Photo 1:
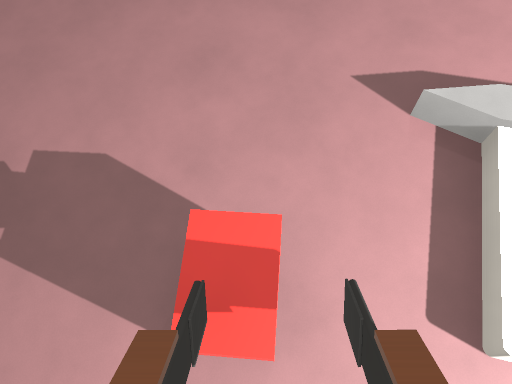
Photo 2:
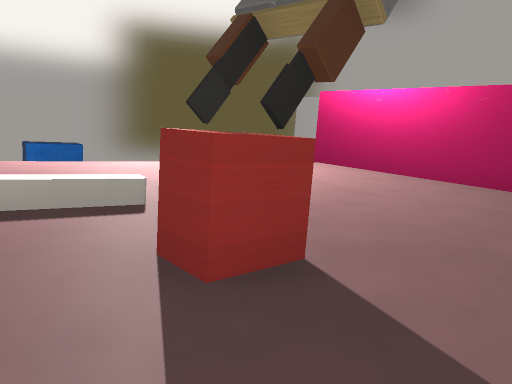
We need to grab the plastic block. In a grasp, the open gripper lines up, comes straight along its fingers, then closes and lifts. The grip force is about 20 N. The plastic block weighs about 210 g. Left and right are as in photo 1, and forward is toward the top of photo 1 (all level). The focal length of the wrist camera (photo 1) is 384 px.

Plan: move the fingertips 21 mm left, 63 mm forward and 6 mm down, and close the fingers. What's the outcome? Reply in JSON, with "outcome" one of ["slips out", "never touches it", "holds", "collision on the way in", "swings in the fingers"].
{"outcome": "never touches it"}

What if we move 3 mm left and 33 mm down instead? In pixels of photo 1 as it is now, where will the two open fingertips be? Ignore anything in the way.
(210, 310) and (328, 309)

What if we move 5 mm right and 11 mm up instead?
(213, 296) and (360, 295)

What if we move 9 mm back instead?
(205, 322) and (346, 321)

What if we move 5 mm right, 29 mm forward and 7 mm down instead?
(220, 242) and (345, 240)

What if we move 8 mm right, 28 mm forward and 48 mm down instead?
(235, 265) and (340, 264)

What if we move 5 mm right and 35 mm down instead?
(226, 310) and (343, 310)

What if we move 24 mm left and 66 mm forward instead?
(167, 172) and (285, 170)

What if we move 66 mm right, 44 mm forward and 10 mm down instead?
(341, 215) and (464, 214)
